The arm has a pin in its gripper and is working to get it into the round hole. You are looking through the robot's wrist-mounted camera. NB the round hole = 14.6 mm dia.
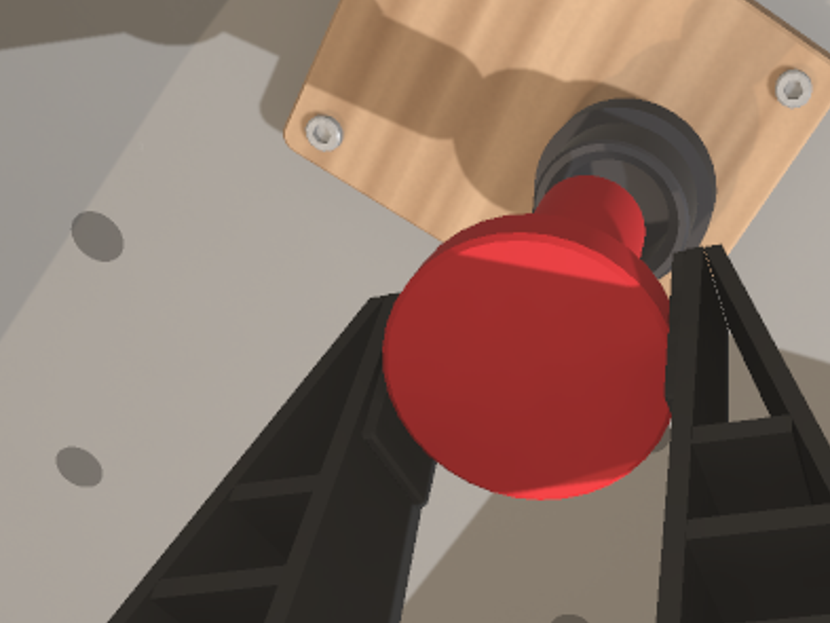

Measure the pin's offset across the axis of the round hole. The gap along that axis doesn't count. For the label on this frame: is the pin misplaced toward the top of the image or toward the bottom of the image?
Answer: Top
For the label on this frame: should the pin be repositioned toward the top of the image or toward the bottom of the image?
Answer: Bottom
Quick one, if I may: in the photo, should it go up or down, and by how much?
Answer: Down, 2.3 mm
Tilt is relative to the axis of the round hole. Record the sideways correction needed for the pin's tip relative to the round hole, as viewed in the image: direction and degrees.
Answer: Right, 4.8°
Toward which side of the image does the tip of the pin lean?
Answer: Left
